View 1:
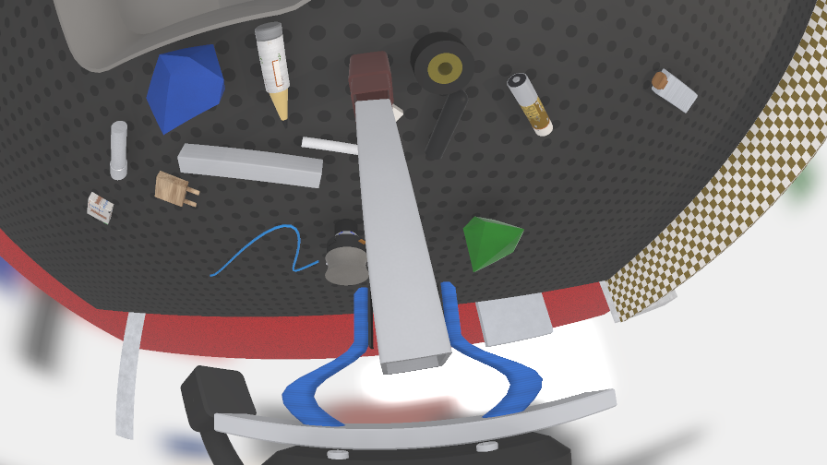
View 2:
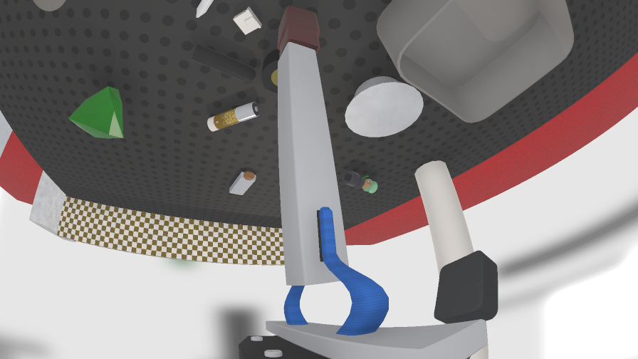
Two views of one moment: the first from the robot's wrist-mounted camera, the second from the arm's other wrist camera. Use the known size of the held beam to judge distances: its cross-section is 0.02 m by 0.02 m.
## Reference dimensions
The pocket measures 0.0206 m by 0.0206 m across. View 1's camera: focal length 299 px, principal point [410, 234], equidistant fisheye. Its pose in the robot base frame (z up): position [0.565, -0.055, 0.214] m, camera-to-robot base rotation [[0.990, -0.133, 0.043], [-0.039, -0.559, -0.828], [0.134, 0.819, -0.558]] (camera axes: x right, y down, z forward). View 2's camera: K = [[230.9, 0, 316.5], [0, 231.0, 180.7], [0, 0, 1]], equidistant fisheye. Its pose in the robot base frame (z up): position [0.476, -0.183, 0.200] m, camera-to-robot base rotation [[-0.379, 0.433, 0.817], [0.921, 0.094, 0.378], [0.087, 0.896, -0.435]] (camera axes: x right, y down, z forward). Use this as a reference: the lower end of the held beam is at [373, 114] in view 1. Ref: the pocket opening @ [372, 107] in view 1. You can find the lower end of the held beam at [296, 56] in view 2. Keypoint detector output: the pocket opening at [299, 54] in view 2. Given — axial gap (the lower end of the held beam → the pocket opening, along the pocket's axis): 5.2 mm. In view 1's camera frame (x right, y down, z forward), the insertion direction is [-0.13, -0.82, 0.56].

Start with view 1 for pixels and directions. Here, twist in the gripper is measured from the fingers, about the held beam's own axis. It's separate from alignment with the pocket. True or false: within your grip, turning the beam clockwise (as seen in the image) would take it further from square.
True
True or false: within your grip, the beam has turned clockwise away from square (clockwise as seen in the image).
True
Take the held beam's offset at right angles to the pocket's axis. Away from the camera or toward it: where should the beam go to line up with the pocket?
Toward it
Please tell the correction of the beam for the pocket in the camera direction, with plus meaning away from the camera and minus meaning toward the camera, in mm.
-2.3 mm
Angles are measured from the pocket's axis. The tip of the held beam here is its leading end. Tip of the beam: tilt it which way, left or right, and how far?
2° to the right
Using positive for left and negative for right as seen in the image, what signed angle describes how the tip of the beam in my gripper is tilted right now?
2°
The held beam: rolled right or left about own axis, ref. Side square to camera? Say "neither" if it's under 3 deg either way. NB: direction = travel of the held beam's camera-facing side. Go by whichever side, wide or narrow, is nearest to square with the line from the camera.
right
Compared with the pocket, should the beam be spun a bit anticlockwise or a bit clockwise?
anticlockwise
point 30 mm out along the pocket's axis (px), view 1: [375, 136]
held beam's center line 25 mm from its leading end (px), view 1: [376, 138]
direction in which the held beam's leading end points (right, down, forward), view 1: [-0.17, -0.79, 0.58]
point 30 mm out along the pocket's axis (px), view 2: [300, 79]
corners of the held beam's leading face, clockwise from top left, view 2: [288, 41], [316, 50], [303, 71], [277, 63]
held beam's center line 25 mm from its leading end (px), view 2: [298, 80]
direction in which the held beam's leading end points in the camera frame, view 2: [-0.10, -0.91, 0.39]
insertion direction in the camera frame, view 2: [-0.09, -0.90, 0.43]
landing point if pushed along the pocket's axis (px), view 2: [296, 53]
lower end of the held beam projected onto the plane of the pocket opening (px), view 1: [372, 110]
